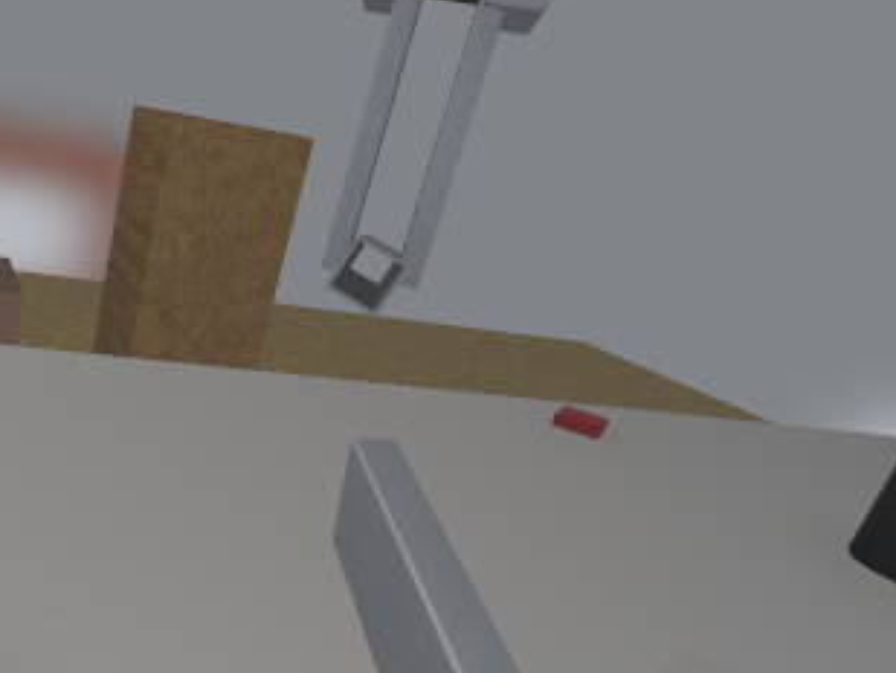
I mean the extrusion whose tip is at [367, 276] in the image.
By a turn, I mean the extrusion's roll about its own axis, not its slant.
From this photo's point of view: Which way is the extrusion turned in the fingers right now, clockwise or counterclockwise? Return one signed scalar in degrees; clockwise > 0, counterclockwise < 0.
17.8
